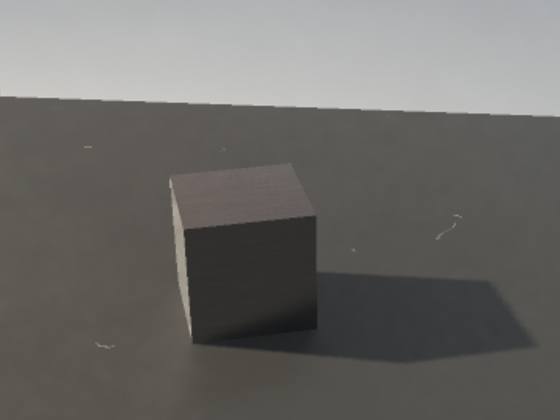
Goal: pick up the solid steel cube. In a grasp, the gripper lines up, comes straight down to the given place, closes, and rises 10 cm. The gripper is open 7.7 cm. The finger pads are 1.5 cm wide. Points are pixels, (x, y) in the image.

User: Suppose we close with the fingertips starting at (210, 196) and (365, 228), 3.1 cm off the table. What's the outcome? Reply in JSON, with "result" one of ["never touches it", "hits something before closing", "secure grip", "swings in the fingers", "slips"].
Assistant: {"result": "slips"}
